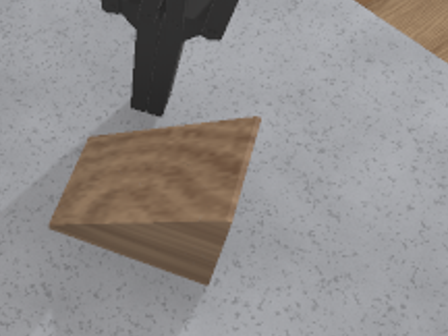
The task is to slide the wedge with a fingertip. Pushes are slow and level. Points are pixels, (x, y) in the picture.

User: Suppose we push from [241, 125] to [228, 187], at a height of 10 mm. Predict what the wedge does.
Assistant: It slides, and turns clockwise by about 15° (seen from above).
